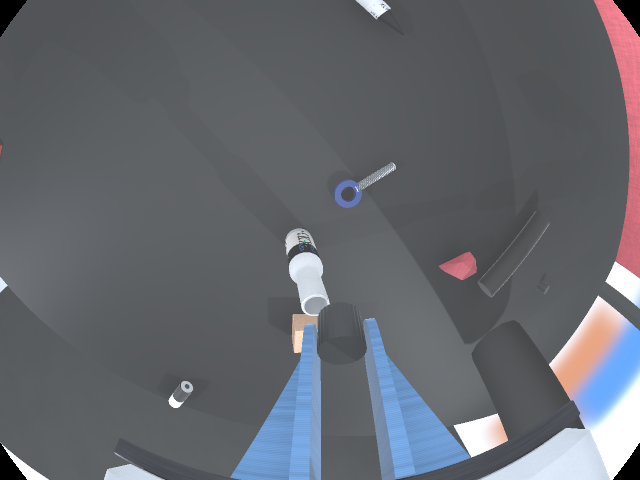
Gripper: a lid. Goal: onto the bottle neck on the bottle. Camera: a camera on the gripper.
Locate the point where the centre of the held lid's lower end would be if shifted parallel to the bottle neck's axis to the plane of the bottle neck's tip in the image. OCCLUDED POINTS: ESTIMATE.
(335, 306)

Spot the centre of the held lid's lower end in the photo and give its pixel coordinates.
(339, 318)

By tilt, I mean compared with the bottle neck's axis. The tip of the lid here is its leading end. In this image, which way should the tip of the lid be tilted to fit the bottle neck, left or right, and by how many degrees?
Left, 11 degrees

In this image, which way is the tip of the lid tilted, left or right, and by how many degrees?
Right, 11 degrees

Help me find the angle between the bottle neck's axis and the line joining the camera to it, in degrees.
41

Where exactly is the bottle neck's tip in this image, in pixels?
(315, 306)

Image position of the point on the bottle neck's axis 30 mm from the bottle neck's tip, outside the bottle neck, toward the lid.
(334, 372)

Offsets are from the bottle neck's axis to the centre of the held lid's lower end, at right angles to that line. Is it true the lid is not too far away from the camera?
No

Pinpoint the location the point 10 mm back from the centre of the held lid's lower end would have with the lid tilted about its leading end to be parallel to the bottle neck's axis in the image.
(346, 337)
